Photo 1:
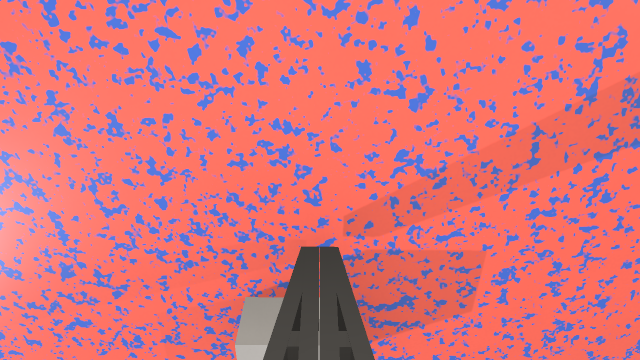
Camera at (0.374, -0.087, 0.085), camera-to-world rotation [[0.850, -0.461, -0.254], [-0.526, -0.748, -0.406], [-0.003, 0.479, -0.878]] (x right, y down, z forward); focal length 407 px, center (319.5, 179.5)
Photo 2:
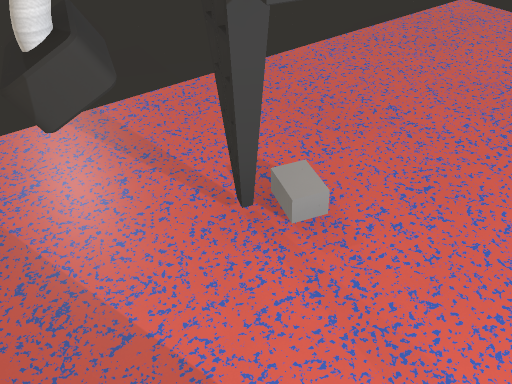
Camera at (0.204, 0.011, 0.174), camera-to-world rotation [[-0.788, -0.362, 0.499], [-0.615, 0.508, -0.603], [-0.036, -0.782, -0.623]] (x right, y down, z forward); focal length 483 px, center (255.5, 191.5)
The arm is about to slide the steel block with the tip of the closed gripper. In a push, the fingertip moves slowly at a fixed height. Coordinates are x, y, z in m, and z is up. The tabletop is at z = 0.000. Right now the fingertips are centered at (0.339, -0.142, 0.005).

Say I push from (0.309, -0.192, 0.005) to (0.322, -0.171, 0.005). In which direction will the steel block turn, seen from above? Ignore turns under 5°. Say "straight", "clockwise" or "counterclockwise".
counterclockwise
